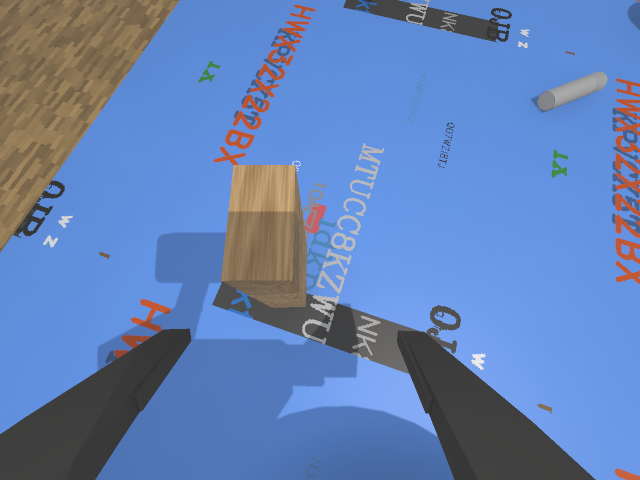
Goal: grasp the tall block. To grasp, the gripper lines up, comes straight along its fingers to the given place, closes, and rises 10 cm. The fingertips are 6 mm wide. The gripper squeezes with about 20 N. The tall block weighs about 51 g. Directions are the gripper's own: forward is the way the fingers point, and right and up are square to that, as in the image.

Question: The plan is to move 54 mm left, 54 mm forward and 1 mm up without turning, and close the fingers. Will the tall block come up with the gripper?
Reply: No.
